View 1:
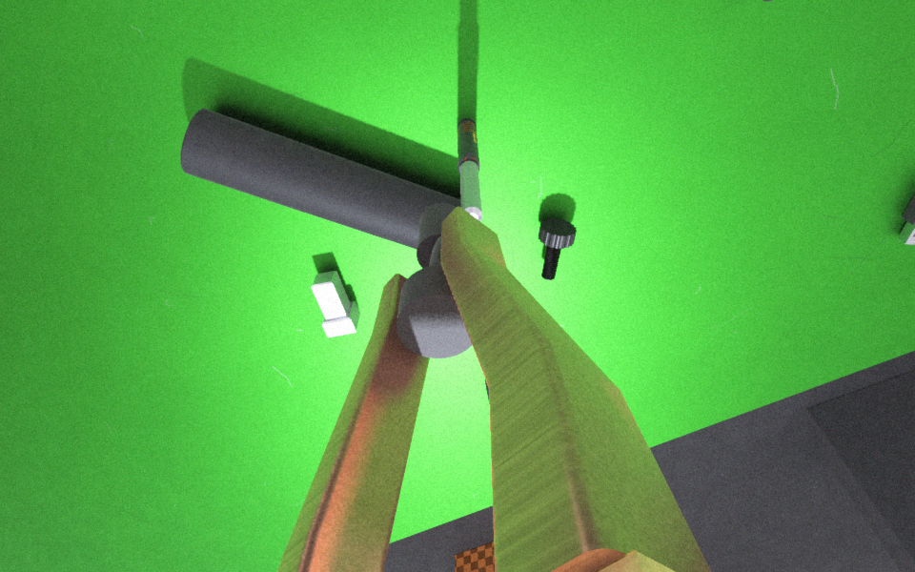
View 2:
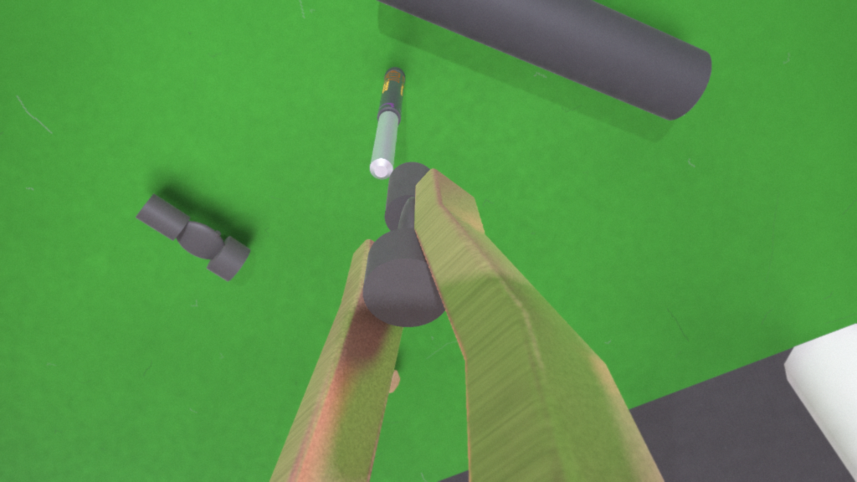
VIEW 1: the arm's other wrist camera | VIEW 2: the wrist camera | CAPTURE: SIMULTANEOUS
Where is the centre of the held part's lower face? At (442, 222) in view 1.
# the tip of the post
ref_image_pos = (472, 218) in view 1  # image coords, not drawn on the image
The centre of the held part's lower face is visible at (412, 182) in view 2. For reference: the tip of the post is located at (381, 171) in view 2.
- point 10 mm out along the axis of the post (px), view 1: (472, 233)
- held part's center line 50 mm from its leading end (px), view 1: (438, 315)
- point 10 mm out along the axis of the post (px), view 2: (378, 186)
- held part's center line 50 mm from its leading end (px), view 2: (407, 280)
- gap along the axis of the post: 5.1 mm
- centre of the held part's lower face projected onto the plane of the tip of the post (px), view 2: (412, 175)
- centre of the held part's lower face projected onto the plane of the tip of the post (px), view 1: (442, 215)

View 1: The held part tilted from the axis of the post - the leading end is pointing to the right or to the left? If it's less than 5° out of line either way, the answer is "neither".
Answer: neither

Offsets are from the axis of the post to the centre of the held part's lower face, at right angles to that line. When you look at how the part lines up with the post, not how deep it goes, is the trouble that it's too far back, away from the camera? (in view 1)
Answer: No

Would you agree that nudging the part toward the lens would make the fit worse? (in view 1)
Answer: Yes

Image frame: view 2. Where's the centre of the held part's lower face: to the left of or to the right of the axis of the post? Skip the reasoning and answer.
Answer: right
